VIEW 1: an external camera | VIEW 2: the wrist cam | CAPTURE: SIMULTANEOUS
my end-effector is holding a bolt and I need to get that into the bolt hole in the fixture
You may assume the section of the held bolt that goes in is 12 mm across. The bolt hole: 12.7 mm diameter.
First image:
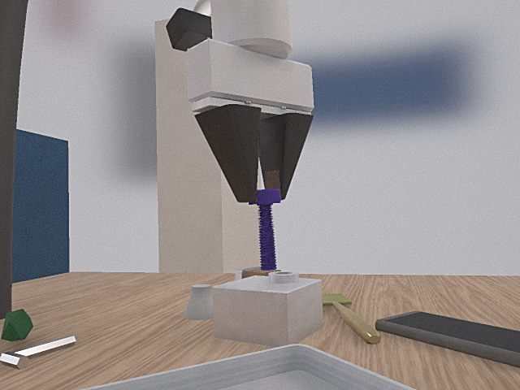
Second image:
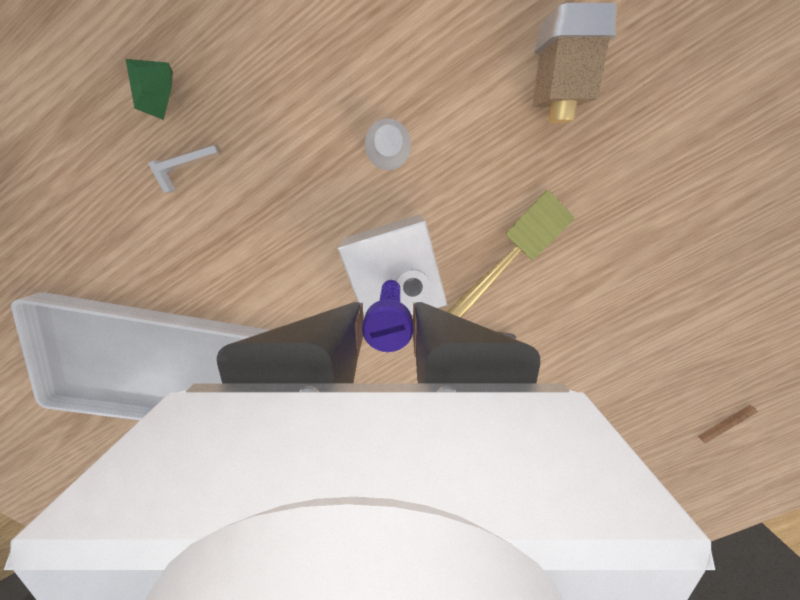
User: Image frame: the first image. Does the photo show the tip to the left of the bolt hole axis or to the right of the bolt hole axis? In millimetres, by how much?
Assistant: left, 10.4 mm

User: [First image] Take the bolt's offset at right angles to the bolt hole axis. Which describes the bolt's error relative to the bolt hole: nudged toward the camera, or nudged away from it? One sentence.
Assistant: It's nudged toward the camera.

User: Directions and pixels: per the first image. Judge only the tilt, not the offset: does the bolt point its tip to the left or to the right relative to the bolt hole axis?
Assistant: right

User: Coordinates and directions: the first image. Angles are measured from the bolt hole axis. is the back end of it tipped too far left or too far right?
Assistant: left
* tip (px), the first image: (268, 269)
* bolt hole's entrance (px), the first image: (283, 273)
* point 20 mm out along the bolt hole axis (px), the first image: (282, 245)
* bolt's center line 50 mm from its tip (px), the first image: (264, 198)
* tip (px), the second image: (391, 288)
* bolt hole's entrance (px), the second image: (412, 287)
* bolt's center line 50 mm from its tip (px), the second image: (388, 325)
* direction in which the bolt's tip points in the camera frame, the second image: [0.00, -0.37, 0.93]
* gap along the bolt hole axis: 4.2 mm
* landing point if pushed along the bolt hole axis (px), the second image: (390, 286)
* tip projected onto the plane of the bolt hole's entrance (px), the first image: (268, 275)
